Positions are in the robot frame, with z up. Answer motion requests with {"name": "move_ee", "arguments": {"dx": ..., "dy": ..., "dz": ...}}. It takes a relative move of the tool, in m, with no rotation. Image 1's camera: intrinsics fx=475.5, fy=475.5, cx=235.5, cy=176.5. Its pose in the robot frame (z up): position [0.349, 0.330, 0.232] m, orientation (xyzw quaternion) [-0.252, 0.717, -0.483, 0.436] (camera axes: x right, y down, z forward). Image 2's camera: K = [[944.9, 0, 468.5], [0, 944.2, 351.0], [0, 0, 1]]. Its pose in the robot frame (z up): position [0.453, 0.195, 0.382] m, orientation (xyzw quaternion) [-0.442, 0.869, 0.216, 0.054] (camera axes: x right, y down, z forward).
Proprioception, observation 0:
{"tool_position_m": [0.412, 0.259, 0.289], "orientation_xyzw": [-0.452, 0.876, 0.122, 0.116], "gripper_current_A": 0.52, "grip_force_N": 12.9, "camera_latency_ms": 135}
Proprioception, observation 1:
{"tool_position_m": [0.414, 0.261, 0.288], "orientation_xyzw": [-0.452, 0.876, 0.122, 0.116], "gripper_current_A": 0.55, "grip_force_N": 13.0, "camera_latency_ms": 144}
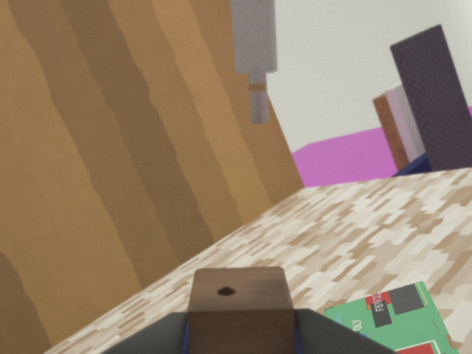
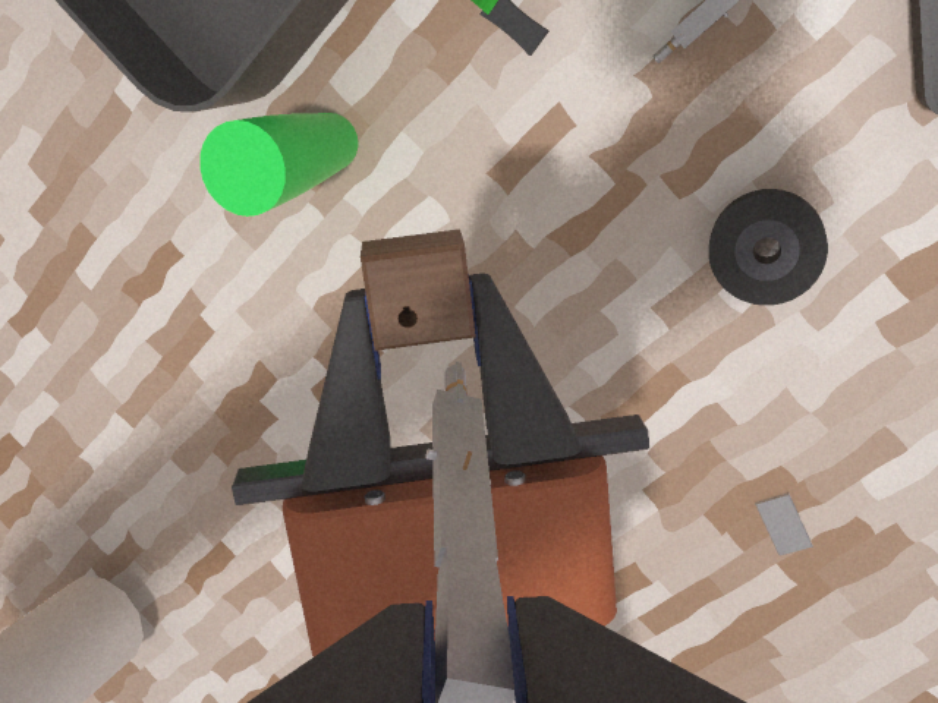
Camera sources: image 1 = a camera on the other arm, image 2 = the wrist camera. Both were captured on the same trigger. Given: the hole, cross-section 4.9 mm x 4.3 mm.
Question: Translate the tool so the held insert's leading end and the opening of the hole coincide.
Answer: {"name": "move_ee", "arguments": {"dx": 0.012, "dy": 0.018, "dz": -0.033}}
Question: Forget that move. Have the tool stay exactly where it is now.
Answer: {"name": "move_ee", "arguments": {"dx": 0.000, "dy": 0.000, "dz": 0.000}}
